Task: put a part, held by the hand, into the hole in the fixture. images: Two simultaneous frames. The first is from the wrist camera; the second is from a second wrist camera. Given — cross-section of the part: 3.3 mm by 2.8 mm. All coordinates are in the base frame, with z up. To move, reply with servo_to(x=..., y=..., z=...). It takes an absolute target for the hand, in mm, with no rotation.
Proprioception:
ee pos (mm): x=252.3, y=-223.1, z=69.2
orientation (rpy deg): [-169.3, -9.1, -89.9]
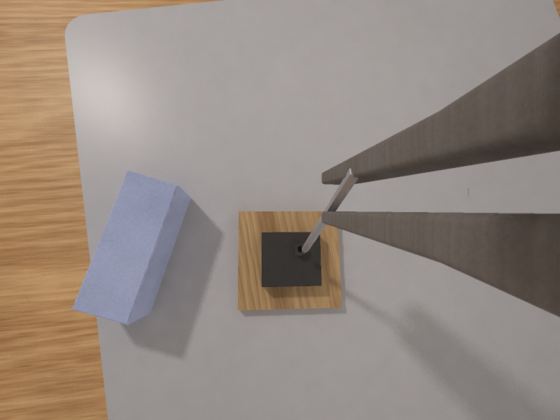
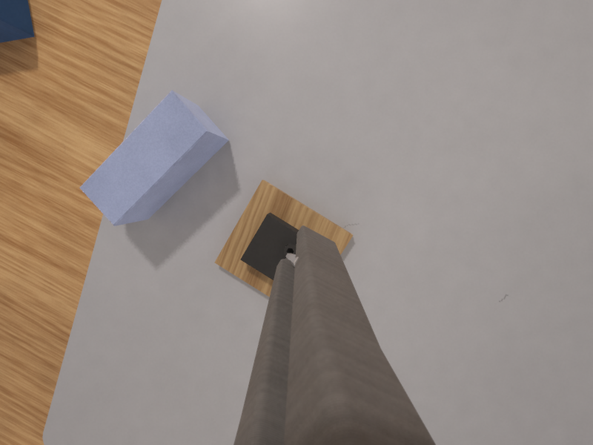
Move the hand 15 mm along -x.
servo_to(x=237.3, y=-223.1, z=69.2)
